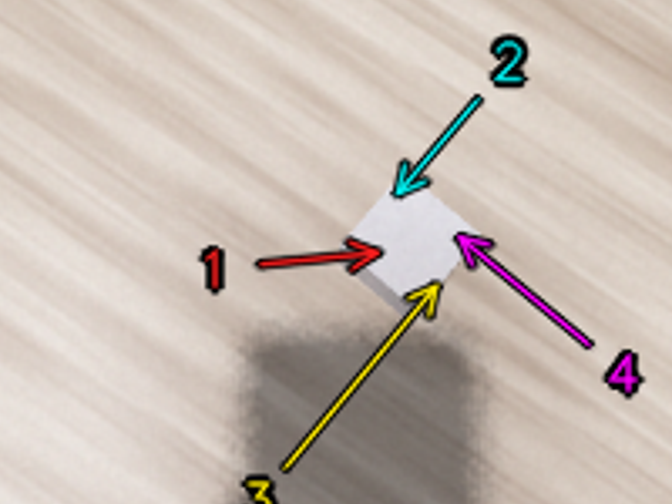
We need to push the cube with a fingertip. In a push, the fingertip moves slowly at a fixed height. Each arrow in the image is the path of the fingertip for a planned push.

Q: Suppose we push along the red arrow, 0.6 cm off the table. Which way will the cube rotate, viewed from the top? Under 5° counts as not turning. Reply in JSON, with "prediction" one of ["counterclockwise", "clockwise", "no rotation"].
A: {"prediction": "no rotation"}
